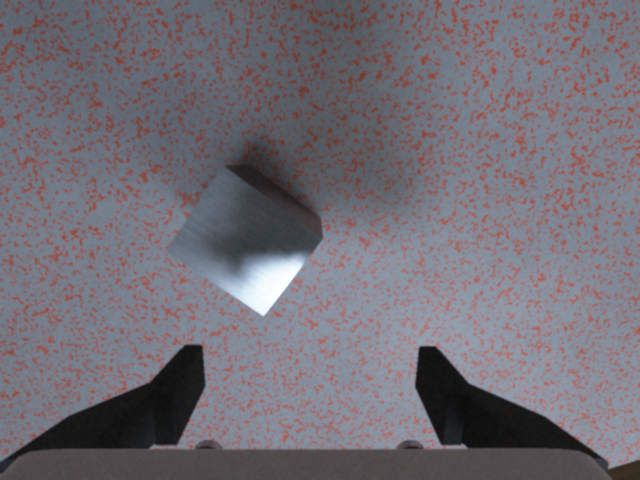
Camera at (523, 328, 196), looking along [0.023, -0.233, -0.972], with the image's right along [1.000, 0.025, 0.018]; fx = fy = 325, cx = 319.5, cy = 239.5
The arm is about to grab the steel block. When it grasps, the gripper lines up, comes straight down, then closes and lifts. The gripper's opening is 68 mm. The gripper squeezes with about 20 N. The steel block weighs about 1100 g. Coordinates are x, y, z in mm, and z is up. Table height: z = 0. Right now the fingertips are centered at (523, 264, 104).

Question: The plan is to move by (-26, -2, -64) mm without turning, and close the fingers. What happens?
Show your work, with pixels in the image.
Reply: Open fingertips: (195, 291) and (328, 293)
Their height above the table: 40 mm
Way in: clear.
The fingers overlap it by 17 mm from their tips.
They meet a corner or a slope.
That's too steep for friction to hold.
Answer: It slips out as the fingers close.

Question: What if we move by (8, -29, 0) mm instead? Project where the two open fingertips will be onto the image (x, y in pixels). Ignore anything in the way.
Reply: (233, 440) and (430, 439)

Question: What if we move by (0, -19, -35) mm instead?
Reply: (233, 354) and (388, 355)

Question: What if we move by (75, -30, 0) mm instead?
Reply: (429, 445) and (621, 444)

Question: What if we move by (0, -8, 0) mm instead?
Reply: (206, 388) and (413, 388)

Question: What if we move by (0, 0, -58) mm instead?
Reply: (243, 294) and (380, 295)

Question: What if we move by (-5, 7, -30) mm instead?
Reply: (215, 306) and (383, 307)

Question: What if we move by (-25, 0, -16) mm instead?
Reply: (148, 339) and (335, 340)

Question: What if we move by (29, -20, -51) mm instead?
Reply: (301, 339) and (439, 340)
